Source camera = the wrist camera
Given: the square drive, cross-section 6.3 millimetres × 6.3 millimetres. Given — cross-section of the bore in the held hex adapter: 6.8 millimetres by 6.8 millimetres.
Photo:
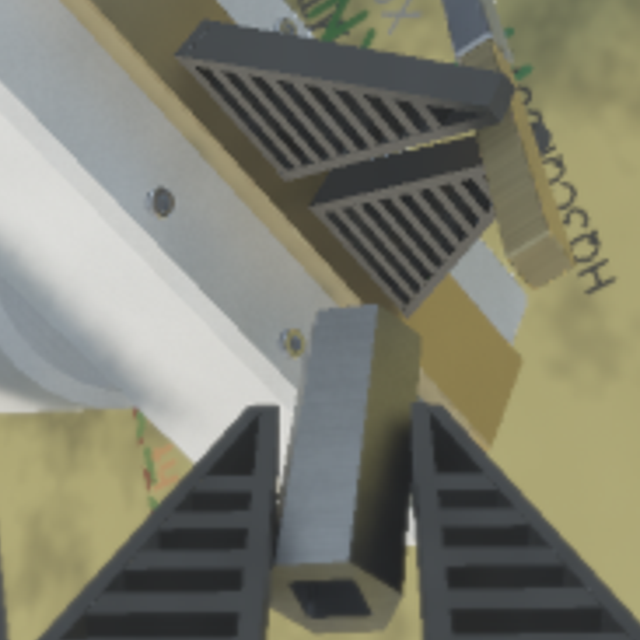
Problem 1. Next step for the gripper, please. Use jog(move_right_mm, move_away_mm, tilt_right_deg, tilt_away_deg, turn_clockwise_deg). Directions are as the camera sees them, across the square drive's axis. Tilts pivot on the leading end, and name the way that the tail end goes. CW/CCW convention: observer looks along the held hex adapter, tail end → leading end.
jog(22.2, -6.1, 9, -11, -21)
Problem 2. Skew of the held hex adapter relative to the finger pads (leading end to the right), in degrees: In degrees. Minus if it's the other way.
7
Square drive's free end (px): (541, 263)
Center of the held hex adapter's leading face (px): (362, 340)
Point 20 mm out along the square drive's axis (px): (575, 384)
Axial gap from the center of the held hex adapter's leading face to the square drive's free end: 2 mm
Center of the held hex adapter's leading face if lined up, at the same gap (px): (544, 272)
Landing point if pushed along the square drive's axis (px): (362, 329)
